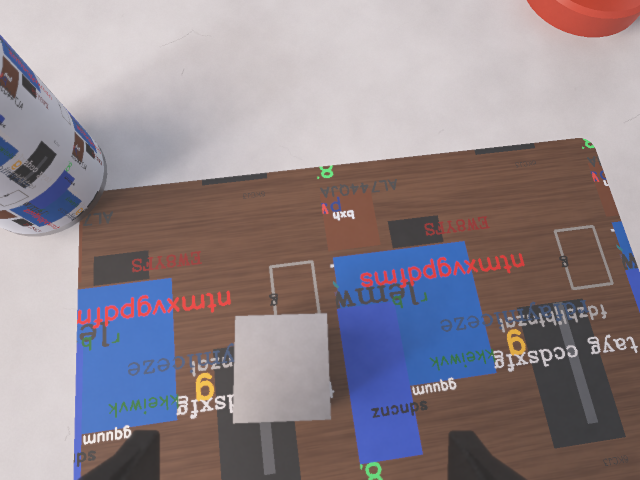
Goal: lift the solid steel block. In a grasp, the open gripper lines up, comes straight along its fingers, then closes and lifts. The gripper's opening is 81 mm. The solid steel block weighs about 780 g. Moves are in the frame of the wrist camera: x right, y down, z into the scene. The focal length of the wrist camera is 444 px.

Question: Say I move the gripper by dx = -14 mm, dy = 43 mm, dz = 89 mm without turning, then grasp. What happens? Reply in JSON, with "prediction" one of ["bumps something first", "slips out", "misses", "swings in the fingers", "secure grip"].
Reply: {"prediction": "misses"}

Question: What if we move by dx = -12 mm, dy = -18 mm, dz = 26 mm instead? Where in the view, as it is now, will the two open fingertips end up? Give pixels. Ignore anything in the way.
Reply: [153, 369] and [391, 370]

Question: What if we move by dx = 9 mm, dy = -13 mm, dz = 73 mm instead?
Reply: [239, 350] and [421, 351]

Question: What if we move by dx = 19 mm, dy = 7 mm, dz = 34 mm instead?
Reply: [248, 433] and [473, 433]
